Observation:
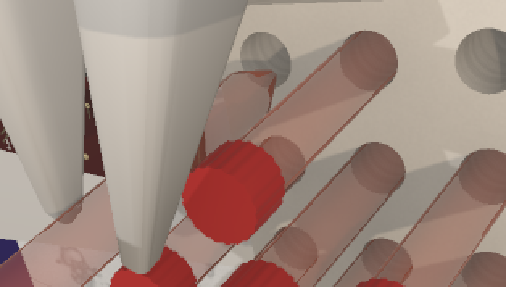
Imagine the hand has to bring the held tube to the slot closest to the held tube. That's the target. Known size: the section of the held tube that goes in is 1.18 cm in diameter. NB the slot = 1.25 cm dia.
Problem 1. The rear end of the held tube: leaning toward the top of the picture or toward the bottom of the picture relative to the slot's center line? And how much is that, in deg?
0.0°

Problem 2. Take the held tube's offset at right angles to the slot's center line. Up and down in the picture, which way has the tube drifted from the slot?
Down

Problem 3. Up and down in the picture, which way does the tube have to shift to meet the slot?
Up

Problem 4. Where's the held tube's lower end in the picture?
(270, 76)

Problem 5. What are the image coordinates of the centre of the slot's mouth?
(265, 60)

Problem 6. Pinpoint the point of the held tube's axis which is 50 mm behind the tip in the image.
(138, 192)

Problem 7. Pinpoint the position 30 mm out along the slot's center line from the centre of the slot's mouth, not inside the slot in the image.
(190, 124)

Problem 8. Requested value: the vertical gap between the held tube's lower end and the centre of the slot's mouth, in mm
1 mm

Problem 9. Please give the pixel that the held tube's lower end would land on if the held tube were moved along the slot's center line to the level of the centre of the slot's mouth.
(273, 73)

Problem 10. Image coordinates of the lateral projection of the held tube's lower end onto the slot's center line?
(261, 63)
